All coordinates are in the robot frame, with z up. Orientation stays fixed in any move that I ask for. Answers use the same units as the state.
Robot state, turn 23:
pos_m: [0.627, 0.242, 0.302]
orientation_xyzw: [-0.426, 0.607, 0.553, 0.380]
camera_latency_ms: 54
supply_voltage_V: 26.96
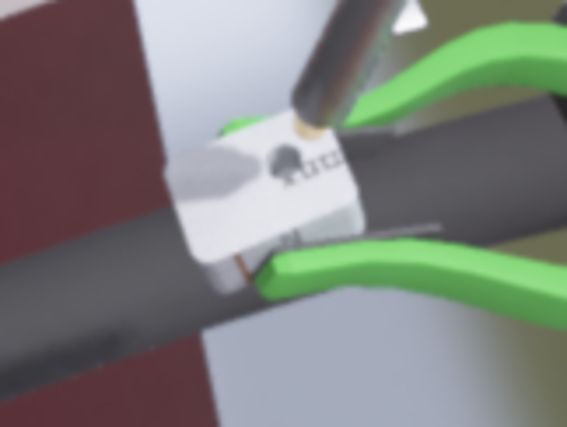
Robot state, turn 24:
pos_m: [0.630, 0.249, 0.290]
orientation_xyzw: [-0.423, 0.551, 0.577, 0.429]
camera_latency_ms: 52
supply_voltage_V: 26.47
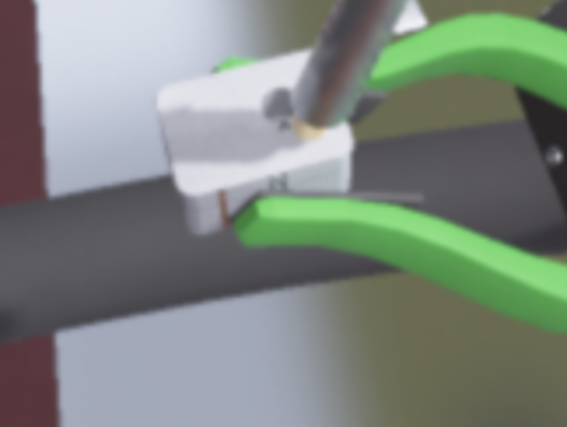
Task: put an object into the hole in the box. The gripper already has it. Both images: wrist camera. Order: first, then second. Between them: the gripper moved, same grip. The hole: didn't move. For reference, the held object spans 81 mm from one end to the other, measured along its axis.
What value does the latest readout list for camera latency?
52 ms
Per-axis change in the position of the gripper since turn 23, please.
[0.003, 0.007, -0.012]
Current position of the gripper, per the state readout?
[0.630, 0.249, 0.290]
